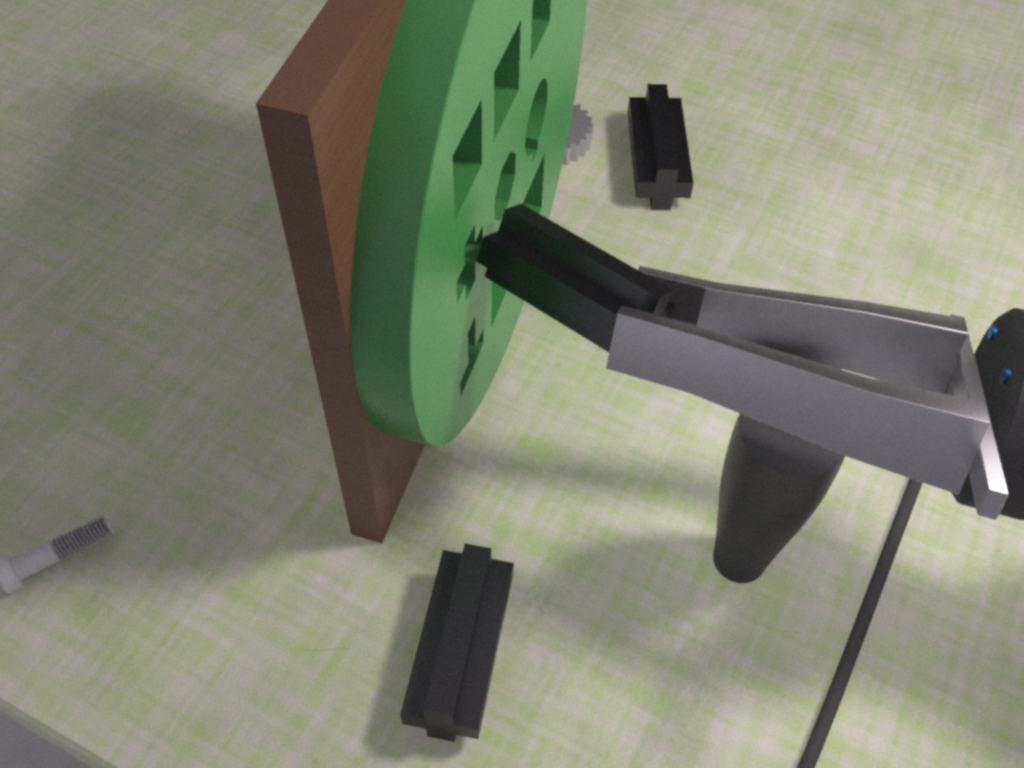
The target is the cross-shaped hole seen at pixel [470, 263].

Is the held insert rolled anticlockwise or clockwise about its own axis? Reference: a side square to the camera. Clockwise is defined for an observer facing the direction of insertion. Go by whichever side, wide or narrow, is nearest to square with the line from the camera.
Anticlockwise
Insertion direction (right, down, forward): [-0.95, -0.25, 0.16]
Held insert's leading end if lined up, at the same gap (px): [485, 267]
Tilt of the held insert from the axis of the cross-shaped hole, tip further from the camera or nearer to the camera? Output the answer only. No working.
Further
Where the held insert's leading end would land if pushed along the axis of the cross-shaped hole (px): [488, 236]
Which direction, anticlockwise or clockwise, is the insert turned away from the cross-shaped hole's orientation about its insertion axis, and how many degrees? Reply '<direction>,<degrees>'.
clockwise,25
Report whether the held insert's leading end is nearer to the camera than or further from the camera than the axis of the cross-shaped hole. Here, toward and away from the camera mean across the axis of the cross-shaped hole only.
Further
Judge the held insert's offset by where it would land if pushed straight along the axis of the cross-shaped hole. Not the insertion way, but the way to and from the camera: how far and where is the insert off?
18.7 mm too far from the camera
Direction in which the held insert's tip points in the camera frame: [-0.79, -0.51, 0.35]
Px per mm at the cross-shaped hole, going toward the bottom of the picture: 2.8
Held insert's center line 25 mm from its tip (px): [555, 271]
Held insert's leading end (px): [502, 240]
